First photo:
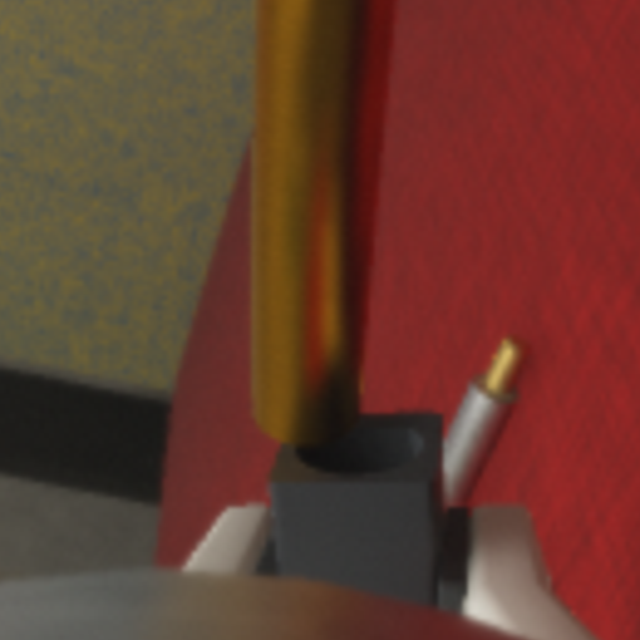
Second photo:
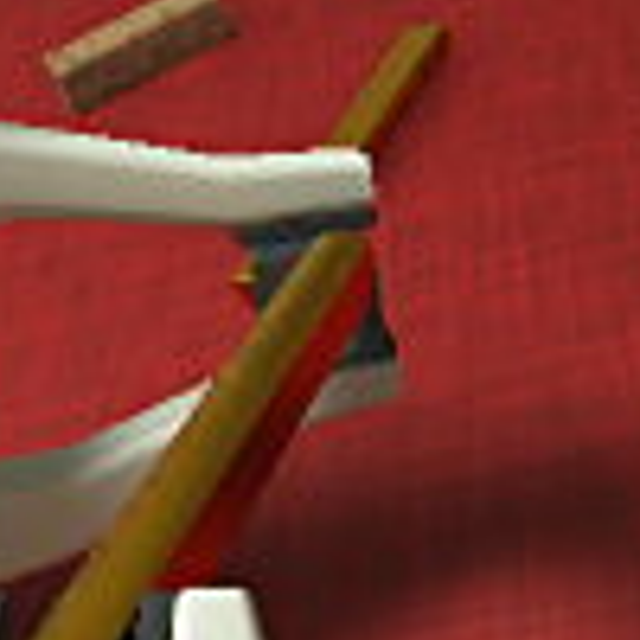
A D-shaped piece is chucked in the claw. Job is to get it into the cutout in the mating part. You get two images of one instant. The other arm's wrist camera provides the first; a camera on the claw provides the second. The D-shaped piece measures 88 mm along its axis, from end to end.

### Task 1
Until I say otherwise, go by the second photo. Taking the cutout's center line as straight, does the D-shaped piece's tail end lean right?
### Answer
no
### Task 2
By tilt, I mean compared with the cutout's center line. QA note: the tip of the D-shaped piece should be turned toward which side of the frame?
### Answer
Left
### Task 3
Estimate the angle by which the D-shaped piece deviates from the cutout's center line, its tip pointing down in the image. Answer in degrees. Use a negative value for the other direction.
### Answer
-11
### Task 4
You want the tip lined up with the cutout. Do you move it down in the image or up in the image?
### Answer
down
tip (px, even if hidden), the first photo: (307, 411)
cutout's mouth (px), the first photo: (358, 445)
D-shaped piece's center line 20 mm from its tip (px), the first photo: (313, 233)
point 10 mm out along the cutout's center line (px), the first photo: (352, 341)
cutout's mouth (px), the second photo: (320, 313)
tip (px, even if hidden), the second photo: (346, 270)
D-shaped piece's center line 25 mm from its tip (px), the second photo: (287, 362)
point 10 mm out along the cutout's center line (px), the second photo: (324, 334)
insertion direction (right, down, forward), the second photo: [-0.02, -0.47, 0.88]
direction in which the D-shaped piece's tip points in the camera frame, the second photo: [0.28, -0.61, 0.74]
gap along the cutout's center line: 2 mm
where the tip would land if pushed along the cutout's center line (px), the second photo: (345, 267)
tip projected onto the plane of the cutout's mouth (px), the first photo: (308, 428)
